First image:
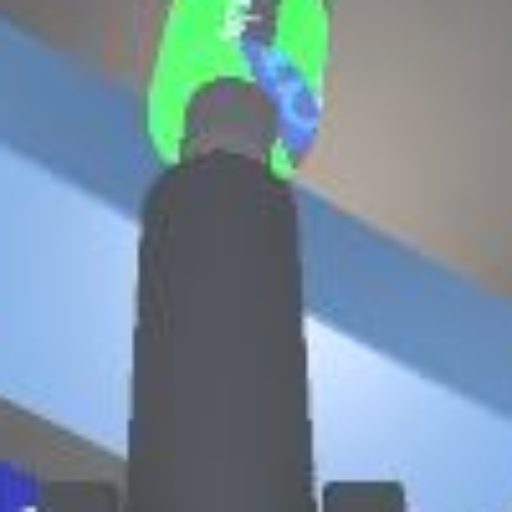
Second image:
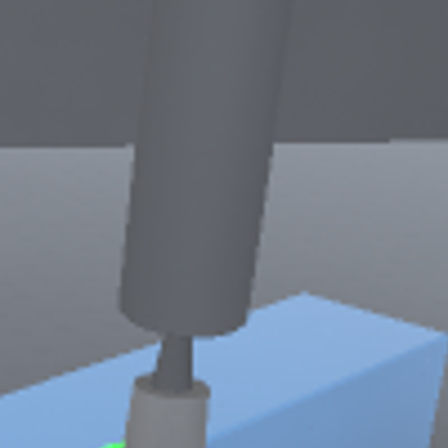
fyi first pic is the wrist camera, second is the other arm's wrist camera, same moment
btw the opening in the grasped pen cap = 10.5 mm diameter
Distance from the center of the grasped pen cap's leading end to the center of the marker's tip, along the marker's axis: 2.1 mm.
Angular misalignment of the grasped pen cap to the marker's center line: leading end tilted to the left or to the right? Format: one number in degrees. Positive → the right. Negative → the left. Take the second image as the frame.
0
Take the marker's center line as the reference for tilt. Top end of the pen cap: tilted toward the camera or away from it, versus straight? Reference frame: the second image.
Toward
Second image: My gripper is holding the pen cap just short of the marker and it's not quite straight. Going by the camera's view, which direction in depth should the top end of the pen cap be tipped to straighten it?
Away from the camera
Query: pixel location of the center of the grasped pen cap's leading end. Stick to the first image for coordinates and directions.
(219, 219)
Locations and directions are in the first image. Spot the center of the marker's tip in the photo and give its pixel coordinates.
(215, 208)
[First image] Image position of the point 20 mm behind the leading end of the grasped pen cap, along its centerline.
(219, 353)
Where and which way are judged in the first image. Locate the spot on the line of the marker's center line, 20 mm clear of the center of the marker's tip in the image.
(191, 339)
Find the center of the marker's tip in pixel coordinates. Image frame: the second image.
(178, 329)
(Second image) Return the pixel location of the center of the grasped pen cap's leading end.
(182, 312)
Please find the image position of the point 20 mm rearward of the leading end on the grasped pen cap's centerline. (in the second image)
(206, 126)
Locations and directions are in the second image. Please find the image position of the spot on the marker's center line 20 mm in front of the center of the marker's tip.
(202, 141)
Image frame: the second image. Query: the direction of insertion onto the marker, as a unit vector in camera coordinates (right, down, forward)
[-0.08, 0.92, 0.38]
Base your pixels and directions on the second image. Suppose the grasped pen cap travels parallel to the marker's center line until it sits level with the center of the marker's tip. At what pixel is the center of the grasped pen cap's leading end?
(180, 331)
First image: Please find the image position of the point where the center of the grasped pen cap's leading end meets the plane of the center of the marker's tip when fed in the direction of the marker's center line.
(221, 206)
